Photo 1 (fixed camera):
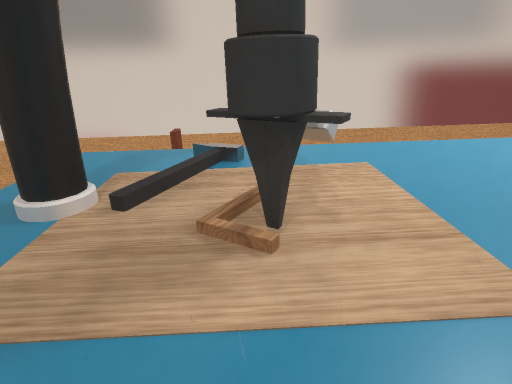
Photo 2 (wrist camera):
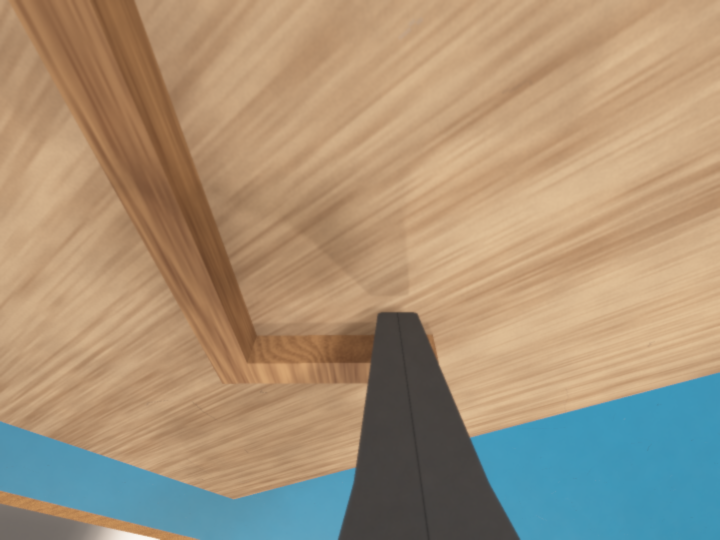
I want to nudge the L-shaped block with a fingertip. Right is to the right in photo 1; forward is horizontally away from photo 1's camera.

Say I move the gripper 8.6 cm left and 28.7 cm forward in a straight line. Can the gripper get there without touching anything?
No
